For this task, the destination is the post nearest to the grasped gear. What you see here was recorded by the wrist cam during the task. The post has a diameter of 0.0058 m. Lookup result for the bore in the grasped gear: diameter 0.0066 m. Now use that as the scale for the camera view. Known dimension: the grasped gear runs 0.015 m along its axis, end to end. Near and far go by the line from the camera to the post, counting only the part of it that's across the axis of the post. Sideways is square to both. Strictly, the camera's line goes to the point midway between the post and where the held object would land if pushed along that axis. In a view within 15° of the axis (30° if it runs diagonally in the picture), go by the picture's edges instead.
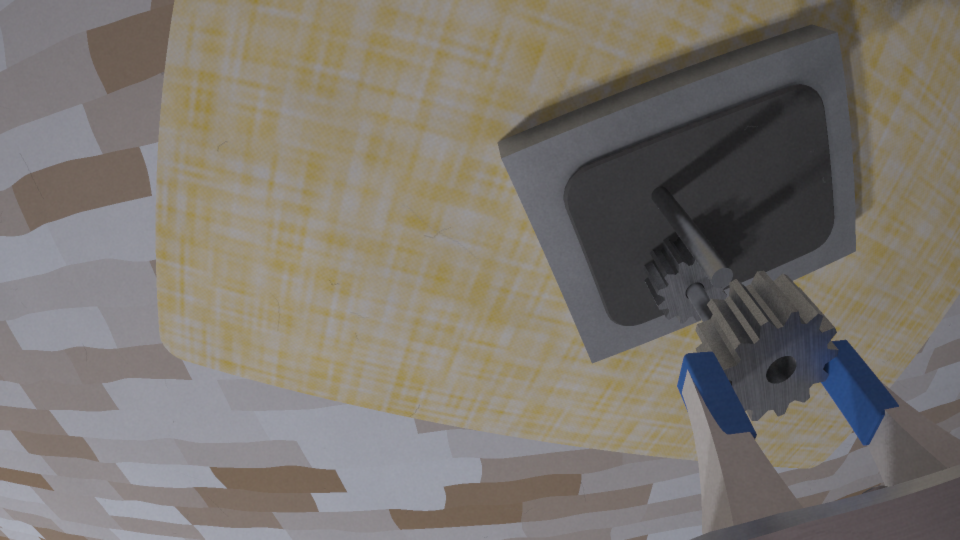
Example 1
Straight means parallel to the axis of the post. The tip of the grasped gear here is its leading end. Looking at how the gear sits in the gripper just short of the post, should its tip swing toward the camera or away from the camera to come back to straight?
Its tip should swing 5° toward the camera.
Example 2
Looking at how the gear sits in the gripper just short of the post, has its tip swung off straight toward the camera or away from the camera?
Its tip has swung 5° away from the camera.
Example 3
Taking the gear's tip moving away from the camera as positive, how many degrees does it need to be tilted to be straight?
-5°
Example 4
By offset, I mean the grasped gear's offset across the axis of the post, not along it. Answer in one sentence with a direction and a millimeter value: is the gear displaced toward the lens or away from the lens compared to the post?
It is displaced 2.9 mm toward the lens.
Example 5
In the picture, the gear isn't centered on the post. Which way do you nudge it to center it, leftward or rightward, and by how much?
Rightward, 0.7 mm
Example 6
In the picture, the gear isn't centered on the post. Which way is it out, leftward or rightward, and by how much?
Leftward, 0.7 mm
